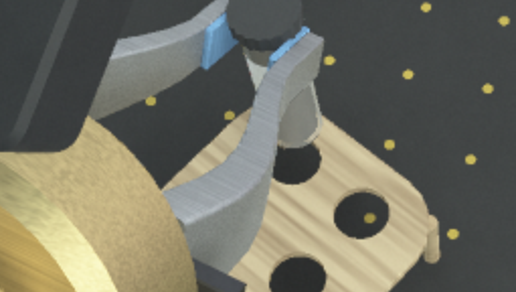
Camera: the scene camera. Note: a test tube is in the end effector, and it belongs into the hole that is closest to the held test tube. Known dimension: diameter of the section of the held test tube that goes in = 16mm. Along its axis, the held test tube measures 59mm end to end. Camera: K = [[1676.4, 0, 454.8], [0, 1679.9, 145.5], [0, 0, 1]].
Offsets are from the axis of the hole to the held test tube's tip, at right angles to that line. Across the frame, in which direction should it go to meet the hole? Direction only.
left
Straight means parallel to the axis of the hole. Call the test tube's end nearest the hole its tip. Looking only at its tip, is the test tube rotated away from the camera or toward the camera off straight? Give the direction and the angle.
Toward the camera, 3°
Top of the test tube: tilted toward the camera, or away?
Away
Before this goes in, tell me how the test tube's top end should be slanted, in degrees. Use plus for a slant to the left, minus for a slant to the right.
-2°
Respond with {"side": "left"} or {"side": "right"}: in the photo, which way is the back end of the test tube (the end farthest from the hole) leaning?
{"side": "left"}
